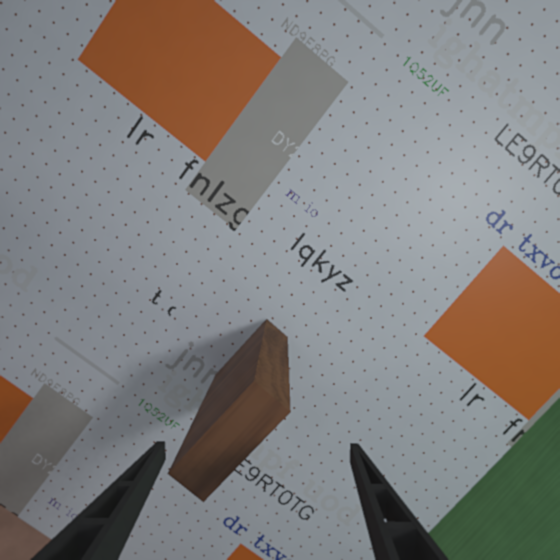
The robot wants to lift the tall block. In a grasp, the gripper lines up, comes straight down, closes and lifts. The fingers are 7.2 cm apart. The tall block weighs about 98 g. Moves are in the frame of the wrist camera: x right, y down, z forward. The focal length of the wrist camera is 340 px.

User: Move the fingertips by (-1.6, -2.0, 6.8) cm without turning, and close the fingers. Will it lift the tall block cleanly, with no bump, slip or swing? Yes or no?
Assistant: No

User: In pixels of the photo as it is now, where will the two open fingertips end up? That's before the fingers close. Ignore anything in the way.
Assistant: (177, 359) and (299, 360)

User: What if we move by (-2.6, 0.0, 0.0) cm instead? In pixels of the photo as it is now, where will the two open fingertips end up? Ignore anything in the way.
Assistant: (99, 450) and (282, 452)

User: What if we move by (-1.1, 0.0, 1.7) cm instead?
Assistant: (154, 431) and (317, 432)

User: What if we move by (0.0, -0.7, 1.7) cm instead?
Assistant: (178, 415) and (341, 416)
